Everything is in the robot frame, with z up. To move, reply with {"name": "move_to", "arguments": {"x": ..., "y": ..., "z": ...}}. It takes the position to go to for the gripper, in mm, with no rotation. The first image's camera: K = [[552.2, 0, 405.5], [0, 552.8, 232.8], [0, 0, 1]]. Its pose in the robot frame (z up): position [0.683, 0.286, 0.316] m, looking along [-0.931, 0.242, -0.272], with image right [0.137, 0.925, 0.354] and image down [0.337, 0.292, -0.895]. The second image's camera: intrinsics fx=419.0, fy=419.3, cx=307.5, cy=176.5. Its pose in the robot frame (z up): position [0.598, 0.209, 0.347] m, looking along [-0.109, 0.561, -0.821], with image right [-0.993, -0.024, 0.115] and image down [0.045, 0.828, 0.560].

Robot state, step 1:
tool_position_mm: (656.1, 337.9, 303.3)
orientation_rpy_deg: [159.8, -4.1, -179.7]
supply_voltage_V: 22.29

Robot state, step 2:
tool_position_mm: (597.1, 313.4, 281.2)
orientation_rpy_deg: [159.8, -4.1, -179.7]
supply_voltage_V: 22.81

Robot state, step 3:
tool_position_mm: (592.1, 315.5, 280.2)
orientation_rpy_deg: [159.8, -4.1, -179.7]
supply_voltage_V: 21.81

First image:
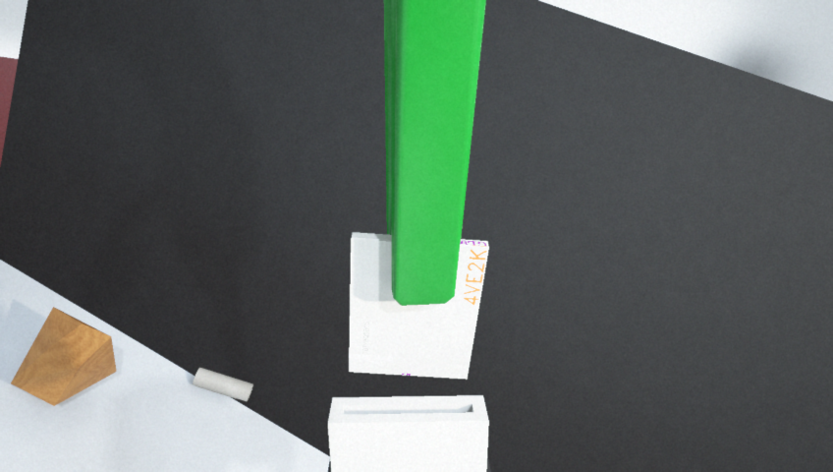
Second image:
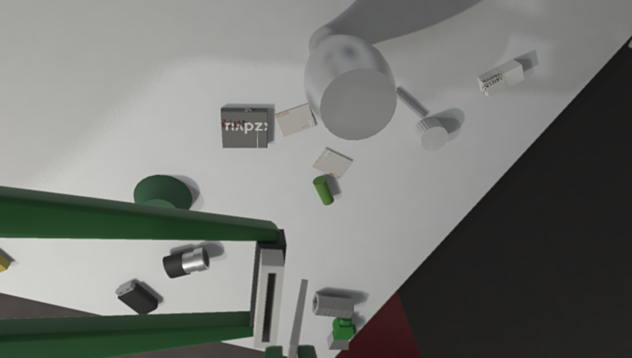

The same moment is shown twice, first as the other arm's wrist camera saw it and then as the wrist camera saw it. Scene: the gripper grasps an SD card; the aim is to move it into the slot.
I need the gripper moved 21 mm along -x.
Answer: {"name": "move_to", "arguments": {"x": 571.1, "y": 315.5, "z": 280.2}}
